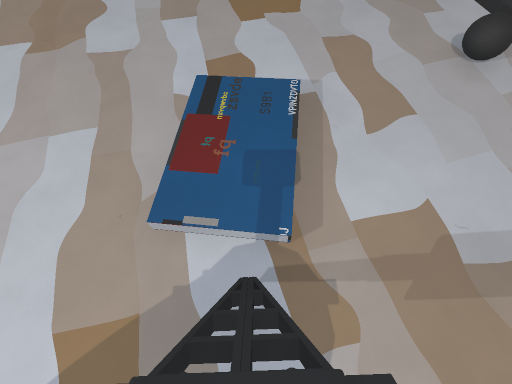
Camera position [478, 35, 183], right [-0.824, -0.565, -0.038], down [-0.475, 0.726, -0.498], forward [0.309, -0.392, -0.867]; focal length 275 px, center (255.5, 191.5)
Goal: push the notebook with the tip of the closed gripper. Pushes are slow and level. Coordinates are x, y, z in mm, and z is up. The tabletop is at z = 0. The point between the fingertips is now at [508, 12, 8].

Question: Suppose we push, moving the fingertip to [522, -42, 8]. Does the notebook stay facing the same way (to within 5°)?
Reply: No
